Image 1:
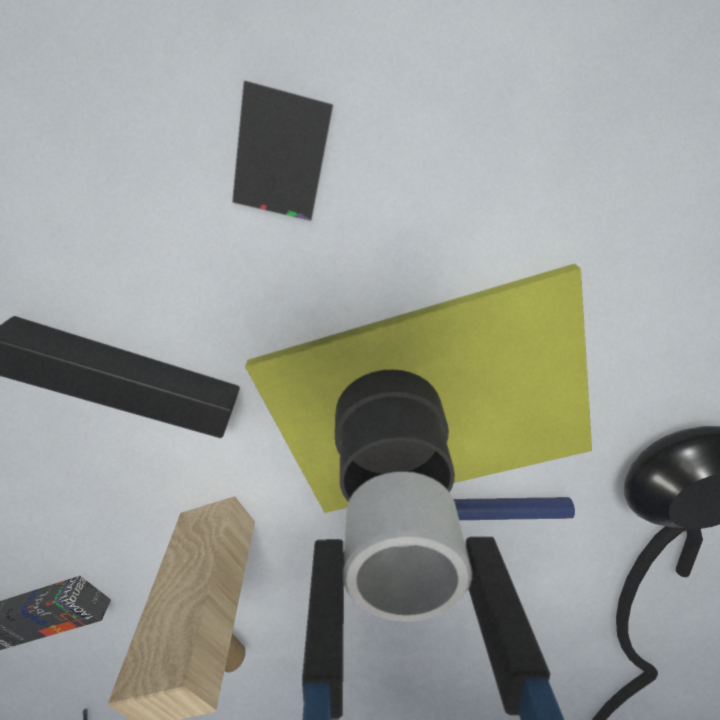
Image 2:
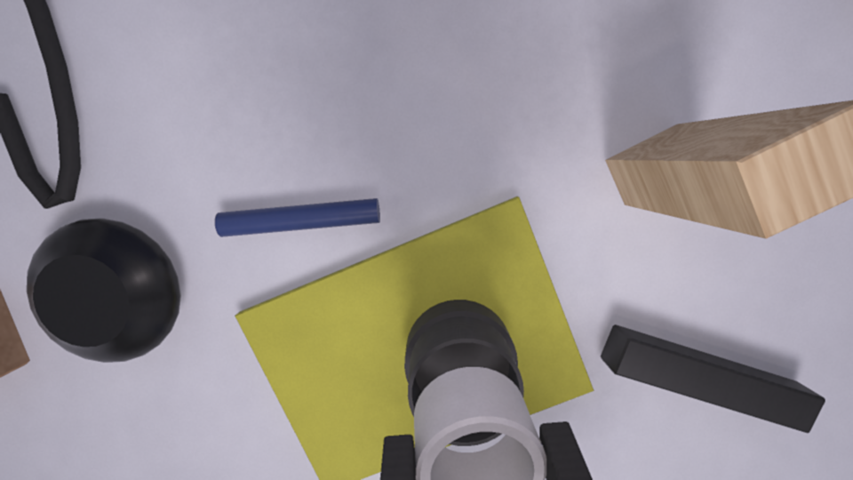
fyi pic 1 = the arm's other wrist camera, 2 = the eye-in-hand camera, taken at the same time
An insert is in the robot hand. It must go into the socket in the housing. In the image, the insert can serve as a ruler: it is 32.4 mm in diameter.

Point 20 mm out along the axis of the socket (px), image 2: [471, 430]
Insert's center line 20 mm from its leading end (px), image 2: [481, 468]
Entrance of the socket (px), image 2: [465, 393]
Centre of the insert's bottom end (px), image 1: [401, 515]
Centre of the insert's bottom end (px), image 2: [469, 416]
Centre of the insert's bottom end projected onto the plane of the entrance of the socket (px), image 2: [466, 393]
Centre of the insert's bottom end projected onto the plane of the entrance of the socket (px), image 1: [396, 481]

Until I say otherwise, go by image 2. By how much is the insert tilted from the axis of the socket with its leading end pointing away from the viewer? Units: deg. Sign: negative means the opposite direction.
-7

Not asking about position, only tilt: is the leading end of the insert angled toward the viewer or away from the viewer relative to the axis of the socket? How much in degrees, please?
Toward, 7°
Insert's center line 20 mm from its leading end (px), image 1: [406, 573]
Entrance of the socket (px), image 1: [397, 481]
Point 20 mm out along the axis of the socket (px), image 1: [403, 535]

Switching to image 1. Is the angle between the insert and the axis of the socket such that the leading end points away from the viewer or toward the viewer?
Away

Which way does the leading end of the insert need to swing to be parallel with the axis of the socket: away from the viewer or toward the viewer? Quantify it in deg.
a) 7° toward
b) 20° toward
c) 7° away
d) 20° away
a
